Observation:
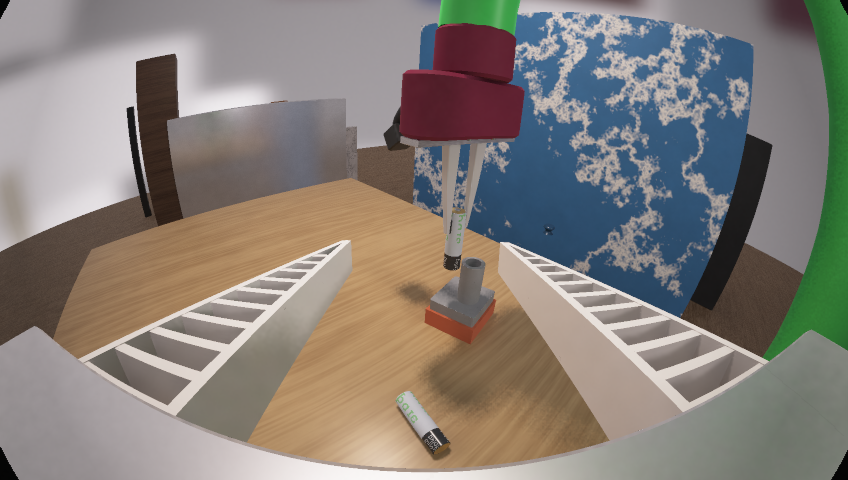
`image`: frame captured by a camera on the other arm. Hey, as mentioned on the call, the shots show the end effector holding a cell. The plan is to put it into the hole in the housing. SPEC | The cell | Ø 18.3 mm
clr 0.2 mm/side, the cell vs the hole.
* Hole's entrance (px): (473,262)
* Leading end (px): (451,266)
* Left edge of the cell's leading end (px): (443,265)
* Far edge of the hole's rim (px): (474,258)
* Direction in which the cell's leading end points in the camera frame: [-0.05, 0.90, 0.44]
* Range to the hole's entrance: 33.7 cm
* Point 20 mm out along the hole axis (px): (476,247)
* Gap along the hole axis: 1 mm
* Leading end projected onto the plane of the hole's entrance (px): (451,267)
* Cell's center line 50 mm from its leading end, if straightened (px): (456,224)
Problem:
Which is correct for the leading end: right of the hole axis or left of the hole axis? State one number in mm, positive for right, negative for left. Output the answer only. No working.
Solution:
-24
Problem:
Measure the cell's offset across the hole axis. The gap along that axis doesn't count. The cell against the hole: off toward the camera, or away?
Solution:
toward the camera
